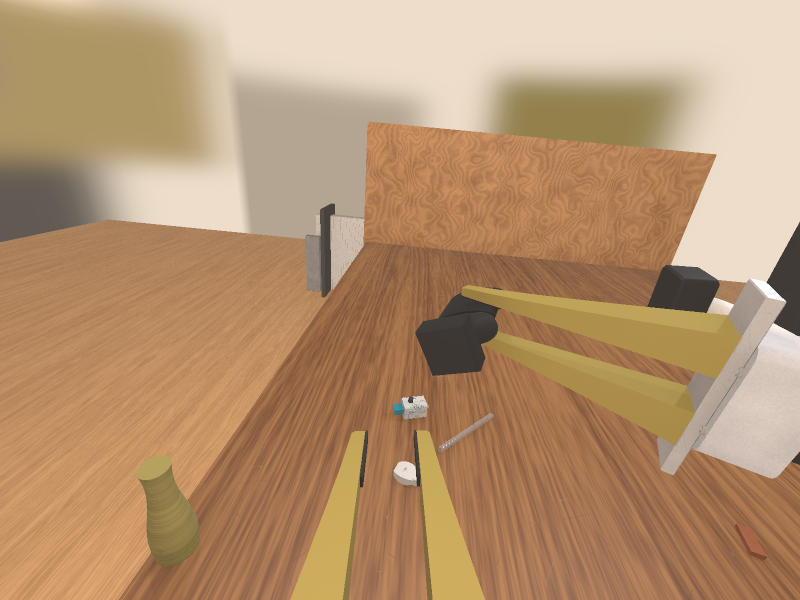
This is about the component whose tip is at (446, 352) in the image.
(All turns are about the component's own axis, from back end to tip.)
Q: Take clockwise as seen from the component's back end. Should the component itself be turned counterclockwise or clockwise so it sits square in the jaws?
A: Counterclockwise
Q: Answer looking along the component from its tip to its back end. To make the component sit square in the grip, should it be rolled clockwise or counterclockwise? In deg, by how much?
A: Clockwise, 27°
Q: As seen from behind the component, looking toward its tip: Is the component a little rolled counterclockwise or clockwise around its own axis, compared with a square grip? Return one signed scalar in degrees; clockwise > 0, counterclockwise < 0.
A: 27
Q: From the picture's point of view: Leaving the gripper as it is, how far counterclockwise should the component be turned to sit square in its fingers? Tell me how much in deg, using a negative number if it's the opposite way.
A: -27
